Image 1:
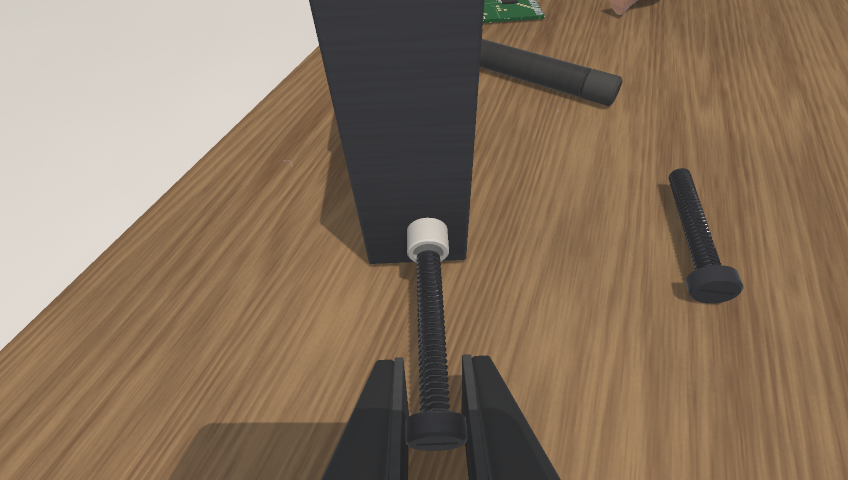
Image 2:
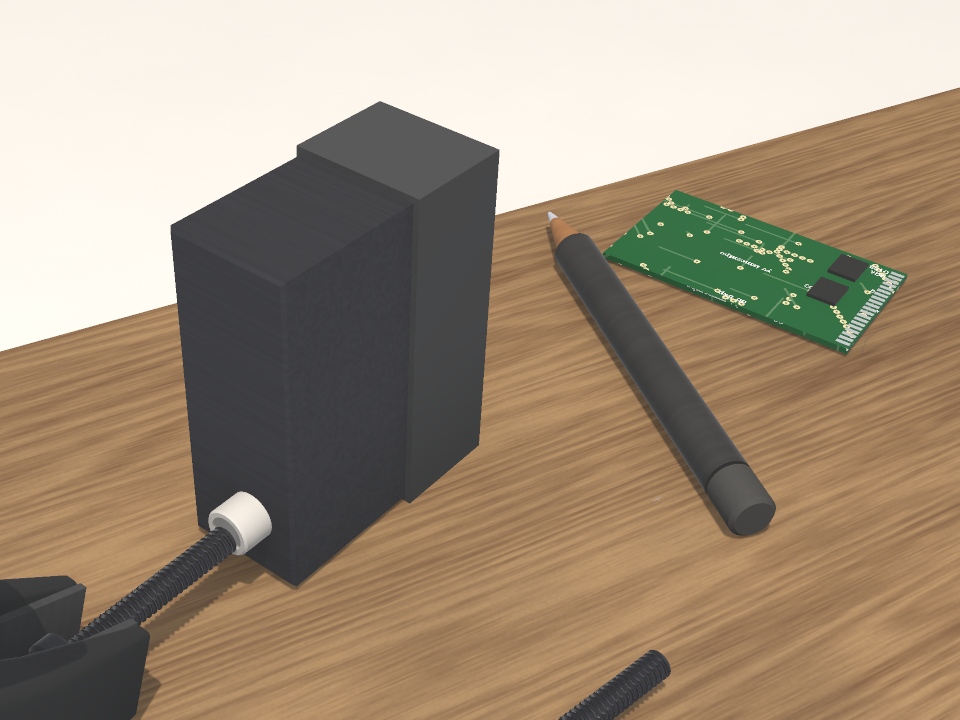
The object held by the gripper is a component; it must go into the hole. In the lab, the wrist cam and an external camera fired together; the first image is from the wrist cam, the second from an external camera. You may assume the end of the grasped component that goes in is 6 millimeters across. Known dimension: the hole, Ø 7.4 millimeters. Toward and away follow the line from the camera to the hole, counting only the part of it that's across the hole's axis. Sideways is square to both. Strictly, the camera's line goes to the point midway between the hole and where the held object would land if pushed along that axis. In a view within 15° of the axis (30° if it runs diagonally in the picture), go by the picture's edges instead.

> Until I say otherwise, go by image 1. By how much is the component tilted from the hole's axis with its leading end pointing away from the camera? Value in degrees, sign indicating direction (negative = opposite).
0
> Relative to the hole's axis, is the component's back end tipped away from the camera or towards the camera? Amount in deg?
0°
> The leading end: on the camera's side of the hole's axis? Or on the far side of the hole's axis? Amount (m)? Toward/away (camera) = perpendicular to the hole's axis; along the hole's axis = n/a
far side, 0.001 m
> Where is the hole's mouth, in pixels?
(428, 253)
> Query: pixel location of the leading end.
(428, 256)
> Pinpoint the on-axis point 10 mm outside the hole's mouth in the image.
(429, 288)
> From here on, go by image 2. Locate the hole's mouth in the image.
(226, 534)
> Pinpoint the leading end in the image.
(226, 538)
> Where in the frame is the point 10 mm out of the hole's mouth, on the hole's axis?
(187, 563)
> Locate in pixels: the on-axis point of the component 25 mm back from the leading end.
(126, 615)
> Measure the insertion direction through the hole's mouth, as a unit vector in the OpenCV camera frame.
[0.59, -0.46, 0.66]
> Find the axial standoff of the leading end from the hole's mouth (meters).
0.000 m
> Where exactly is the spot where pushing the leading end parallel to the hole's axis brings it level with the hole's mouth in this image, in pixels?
(226, 538)
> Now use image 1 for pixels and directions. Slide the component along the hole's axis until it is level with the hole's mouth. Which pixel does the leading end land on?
(428, 256)
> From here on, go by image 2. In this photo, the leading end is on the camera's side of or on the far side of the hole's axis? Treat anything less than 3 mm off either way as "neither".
neither
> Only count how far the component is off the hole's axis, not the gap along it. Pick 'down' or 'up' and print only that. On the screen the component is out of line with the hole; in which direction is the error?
down
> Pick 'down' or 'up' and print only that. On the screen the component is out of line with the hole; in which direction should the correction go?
up
